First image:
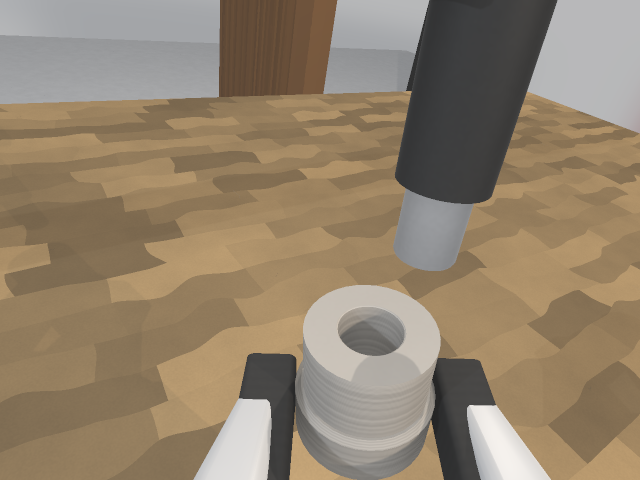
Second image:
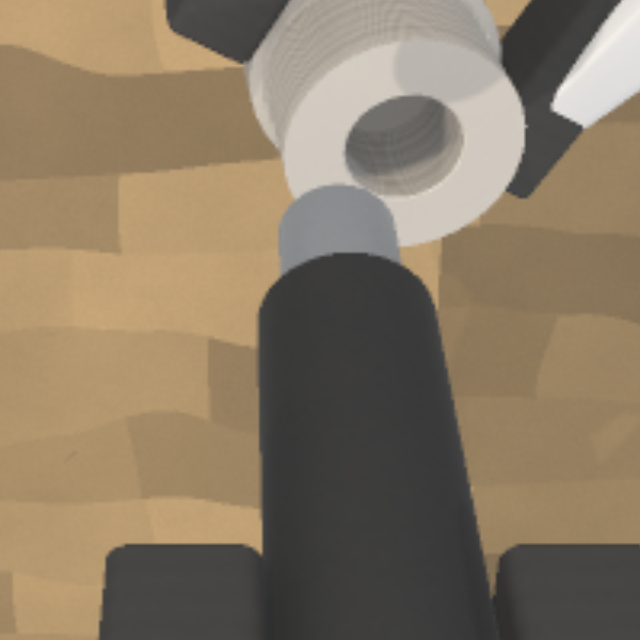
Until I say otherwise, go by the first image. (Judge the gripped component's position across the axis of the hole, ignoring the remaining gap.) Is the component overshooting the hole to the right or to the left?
right

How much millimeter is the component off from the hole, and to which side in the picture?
6.2 mm to the right

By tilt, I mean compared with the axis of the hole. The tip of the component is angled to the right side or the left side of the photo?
It is angled to the left side.

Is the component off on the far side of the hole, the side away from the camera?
Yes

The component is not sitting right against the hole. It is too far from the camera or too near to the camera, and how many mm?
Too far from the camera, by 5.5 mm.

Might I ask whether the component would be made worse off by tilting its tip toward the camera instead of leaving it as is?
Yes
